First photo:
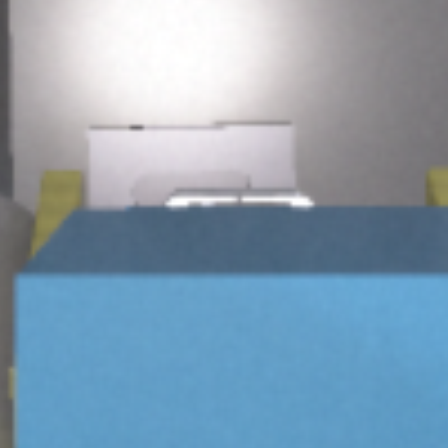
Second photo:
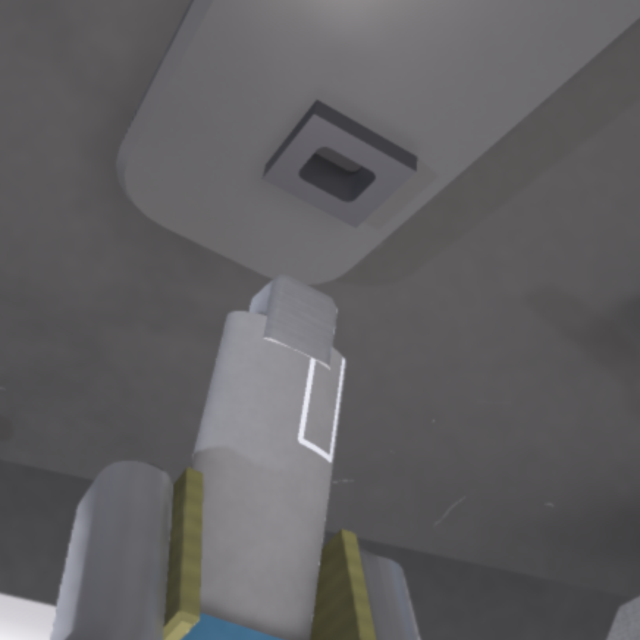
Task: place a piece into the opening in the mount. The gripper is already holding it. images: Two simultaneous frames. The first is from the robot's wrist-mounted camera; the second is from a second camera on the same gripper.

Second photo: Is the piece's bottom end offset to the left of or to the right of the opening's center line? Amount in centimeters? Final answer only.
left, 0.26 cm

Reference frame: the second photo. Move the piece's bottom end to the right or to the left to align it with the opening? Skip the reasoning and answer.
right

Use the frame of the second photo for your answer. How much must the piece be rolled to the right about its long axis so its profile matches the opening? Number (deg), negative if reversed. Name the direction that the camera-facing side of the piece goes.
-1

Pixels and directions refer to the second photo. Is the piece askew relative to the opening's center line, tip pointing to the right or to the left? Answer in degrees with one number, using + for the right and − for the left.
0

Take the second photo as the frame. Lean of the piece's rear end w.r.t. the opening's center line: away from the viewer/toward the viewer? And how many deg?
away, 1 degree

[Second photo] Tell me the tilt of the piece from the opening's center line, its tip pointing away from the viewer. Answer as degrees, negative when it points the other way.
-1

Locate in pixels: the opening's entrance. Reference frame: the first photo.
[193, 216]

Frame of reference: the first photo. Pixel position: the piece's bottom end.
[234, 239]

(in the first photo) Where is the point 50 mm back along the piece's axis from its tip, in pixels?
[280, 386]

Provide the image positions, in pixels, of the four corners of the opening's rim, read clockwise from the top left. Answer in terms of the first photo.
[132, 173], [251, 170], [254, 261], [135, 264]

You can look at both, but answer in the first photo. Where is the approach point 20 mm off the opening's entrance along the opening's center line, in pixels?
[197, 250]

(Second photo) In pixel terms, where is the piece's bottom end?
[295, 297]

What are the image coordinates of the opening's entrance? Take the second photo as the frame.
[336, 175]

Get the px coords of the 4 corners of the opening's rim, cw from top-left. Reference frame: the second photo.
[322, 143], [379, 175], [350, 205], [294, 175]

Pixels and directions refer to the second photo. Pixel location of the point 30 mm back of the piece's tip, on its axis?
[251, 535]

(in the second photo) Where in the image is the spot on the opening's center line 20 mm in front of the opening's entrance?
[319, 286]

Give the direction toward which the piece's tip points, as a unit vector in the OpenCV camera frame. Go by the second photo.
[0.20, -0.82, 0.53]

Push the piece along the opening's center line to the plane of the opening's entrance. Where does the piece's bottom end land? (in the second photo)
[318, 171]

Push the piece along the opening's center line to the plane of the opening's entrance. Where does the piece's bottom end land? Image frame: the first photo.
[223, 204]
